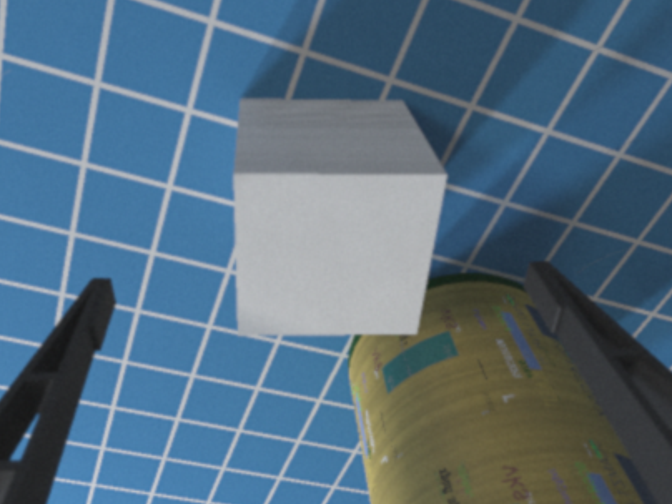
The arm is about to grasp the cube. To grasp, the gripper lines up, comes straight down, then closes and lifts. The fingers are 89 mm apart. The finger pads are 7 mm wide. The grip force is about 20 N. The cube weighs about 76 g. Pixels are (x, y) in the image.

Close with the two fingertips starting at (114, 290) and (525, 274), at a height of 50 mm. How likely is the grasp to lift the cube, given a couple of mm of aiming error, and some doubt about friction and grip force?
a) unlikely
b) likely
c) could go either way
a
